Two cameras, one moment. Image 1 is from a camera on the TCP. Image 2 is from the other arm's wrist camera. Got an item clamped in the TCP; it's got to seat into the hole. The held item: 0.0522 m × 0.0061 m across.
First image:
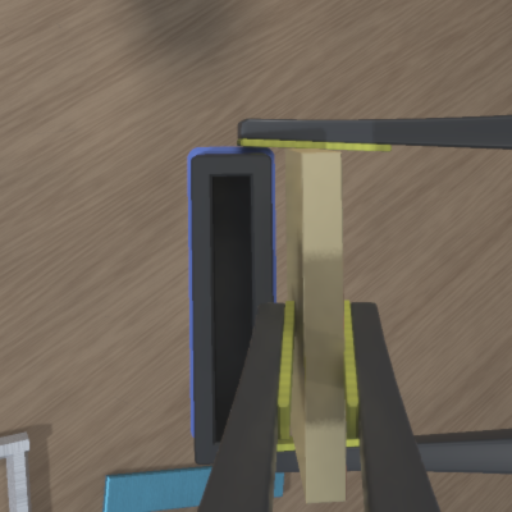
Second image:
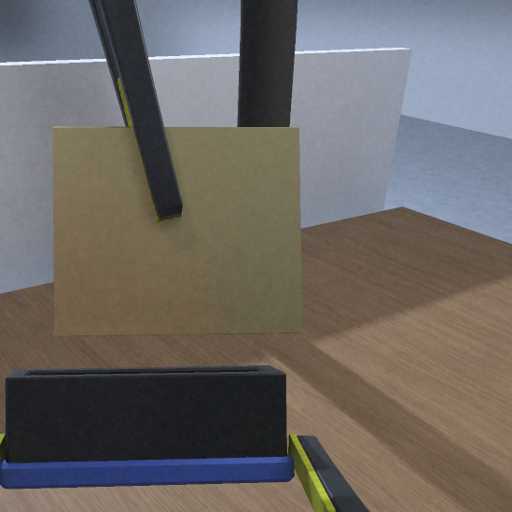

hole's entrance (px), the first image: [233, 309]
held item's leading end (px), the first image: [302, 282]
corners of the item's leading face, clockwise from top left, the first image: [285, 148], [316, 148], [320, 415], [288, 417]
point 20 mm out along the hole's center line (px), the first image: [233, 328]
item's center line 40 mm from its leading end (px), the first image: [321, 322]
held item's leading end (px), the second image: [178, 334]
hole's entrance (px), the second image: [145, 371]
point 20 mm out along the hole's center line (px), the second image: [144, 284]
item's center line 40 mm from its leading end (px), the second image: [176, 147]
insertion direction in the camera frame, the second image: [0.01, 1.00, -0.02]
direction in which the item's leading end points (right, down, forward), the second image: [0.01, 1.00, -0.02]
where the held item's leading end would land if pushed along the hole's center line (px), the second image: [178, 377]
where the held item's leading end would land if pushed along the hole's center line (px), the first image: [299, 275]

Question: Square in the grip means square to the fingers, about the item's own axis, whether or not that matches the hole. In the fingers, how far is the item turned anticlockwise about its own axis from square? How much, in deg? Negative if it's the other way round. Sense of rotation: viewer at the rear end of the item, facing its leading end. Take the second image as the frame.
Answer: 0.6

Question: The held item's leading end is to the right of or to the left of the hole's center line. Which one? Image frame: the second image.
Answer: right

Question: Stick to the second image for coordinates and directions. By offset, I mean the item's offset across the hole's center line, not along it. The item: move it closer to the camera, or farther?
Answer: Farther

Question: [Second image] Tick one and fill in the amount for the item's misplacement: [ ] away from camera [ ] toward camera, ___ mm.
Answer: Toward camera, 13.0 mm

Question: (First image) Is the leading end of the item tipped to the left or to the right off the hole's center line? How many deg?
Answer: 0.0°
